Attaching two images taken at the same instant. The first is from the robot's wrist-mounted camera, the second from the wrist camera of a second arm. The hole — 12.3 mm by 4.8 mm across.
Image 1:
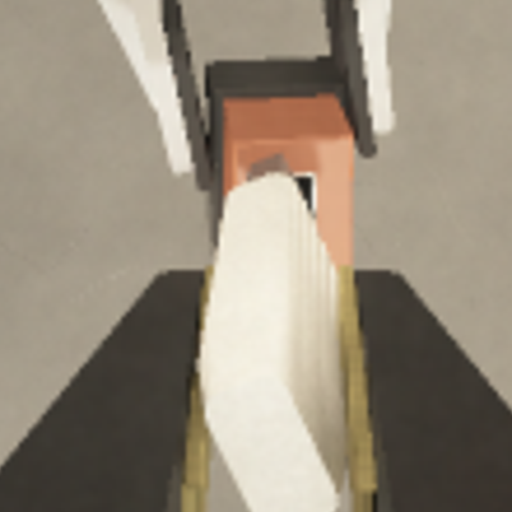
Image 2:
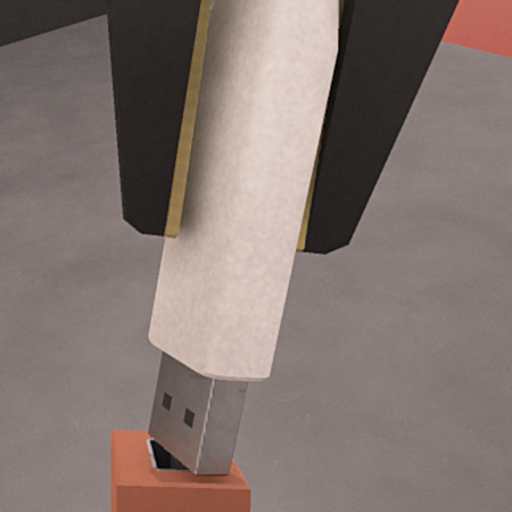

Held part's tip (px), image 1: (284, 201)
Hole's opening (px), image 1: (293, 223)
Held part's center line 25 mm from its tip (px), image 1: (280, 295)
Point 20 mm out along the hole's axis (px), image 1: (319, 311)
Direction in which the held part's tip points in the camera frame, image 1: [0.02, -0.23, 0.97]
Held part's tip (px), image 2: (186, 454)
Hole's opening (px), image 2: (172, 454)
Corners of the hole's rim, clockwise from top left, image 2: (149, 440), (186, 441), (199, 470), (157, 469)
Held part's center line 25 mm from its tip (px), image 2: (225, 250)
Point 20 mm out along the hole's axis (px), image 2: (174, 295)
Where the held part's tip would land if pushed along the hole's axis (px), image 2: (186, 463)
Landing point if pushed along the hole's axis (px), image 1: (283, 196)

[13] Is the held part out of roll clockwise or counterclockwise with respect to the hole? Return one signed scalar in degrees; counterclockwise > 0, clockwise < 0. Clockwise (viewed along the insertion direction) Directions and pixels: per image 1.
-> 23

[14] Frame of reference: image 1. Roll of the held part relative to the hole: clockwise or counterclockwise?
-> Counterclockwise

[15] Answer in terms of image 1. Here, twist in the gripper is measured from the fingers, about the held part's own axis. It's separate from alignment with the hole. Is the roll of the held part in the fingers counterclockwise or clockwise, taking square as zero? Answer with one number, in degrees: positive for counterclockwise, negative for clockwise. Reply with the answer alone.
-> 23

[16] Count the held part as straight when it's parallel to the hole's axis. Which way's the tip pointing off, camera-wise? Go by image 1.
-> Away from the camera.

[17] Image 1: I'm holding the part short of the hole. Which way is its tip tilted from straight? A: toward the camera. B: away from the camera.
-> B

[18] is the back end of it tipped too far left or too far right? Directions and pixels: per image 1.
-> left

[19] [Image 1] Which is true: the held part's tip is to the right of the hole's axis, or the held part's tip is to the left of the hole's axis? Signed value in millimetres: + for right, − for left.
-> -0.2

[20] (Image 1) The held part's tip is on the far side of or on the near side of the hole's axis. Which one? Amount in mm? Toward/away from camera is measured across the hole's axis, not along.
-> 3.8 mm to the near side

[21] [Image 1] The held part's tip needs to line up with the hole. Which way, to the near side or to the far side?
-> Far side

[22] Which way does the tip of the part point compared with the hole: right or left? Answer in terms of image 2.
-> Left

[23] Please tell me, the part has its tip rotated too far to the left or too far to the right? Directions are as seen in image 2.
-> Too far to the left.

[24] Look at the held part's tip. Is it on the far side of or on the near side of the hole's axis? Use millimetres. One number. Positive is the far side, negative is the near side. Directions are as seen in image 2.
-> -3.5

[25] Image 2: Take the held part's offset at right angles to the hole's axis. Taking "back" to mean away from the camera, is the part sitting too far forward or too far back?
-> too far forward
